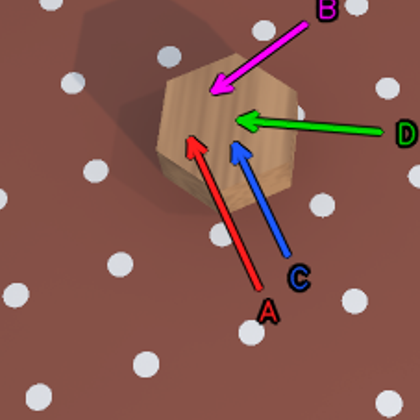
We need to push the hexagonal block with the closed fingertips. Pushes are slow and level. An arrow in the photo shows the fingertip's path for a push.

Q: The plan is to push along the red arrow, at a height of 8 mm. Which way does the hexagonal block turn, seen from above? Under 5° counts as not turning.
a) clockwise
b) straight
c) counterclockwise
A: a
